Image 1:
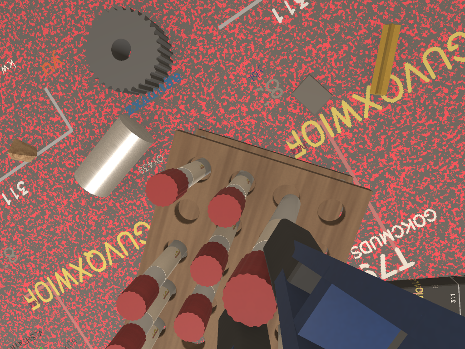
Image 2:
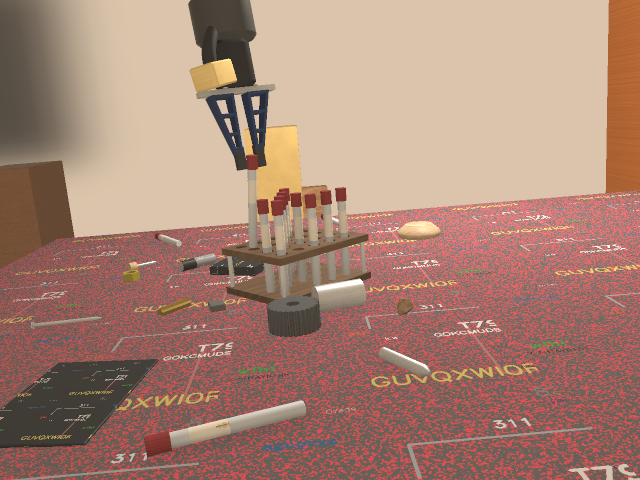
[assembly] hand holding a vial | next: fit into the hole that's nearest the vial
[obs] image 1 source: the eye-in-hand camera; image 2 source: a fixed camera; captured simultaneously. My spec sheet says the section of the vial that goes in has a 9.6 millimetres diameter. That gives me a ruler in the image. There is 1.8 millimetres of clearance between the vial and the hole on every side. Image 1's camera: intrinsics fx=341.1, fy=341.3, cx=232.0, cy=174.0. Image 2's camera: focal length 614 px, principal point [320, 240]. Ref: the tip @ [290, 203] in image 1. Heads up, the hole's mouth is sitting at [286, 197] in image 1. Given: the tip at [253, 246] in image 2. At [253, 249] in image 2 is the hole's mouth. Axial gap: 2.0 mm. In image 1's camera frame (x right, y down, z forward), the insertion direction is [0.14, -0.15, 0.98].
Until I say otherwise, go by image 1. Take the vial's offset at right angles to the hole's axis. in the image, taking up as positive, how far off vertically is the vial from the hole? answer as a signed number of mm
-2.3 mm
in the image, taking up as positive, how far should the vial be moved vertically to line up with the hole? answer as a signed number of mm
+2.3 mm
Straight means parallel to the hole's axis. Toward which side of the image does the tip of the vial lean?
Right
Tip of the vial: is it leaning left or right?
Right.
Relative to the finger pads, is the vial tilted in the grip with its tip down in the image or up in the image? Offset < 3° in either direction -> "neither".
Up
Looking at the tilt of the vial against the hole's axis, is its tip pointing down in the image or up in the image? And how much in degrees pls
1.1° down
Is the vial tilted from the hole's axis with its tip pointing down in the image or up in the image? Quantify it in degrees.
1.1° down
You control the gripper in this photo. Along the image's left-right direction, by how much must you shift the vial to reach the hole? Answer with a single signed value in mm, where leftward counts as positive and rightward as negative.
+2.2 mm
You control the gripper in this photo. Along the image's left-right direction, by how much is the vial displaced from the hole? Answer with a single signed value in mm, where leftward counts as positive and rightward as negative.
-2.2 mm
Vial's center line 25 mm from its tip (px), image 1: [285, 215]
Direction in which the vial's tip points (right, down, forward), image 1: [0.25, -0.12, 0.96]
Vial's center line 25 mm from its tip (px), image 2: [252, 224]
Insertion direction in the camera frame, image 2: [0.08, 0.98, 0.20]
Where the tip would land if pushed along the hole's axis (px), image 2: [253, 248]
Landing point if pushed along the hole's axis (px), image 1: [290, 202]
